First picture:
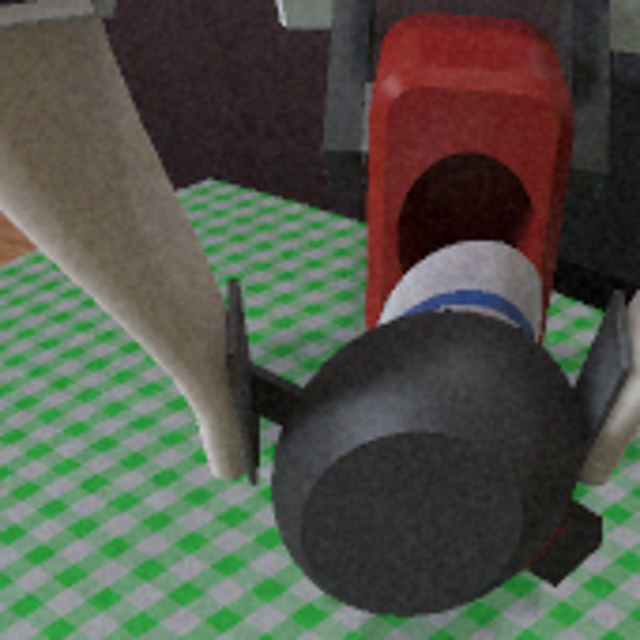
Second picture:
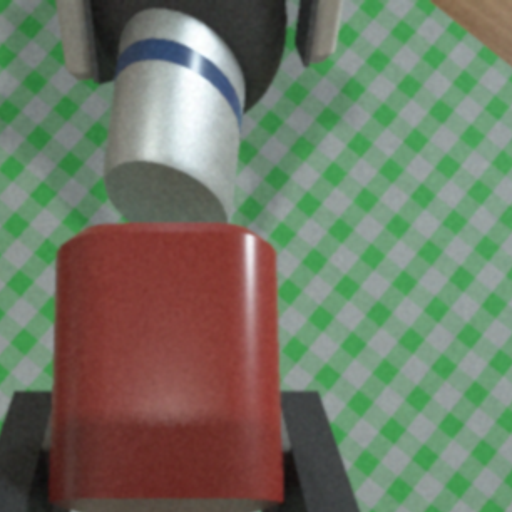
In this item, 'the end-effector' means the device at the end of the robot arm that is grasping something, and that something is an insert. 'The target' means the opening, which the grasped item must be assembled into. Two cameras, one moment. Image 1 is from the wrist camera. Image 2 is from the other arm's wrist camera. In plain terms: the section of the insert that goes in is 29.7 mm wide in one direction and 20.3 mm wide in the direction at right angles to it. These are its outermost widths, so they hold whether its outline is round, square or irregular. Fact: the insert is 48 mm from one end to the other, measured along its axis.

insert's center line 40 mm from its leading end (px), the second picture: (193, 2)
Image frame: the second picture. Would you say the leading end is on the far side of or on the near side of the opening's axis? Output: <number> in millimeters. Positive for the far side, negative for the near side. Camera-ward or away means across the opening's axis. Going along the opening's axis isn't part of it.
4
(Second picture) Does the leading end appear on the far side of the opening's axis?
yes
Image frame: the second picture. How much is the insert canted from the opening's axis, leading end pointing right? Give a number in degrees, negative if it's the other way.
-6
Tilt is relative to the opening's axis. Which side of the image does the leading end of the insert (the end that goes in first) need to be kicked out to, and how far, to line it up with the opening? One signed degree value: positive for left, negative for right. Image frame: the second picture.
-6°
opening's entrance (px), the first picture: (466, 239)
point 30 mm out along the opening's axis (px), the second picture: (163, 132)
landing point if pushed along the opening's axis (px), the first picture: (459, 260)
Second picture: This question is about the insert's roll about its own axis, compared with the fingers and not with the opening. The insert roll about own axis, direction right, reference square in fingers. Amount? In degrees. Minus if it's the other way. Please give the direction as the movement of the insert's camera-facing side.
-27
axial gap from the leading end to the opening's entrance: 18 mm
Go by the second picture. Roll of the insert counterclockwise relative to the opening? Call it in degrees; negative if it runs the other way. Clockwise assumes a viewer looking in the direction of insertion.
-27
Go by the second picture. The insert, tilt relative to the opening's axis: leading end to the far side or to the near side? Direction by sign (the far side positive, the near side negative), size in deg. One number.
1
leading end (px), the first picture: (459, 318)
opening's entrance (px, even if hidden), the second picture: (163, 300)
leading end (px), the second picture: (168, 207)
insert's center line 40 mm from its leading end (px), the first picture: (418, 485)
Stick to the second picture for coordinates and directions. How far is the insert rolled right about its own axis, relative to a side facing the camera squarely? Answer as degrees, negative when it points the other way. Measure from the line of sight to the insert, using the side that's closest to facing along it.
-31
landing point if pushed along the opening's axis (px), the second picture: (168, 308)
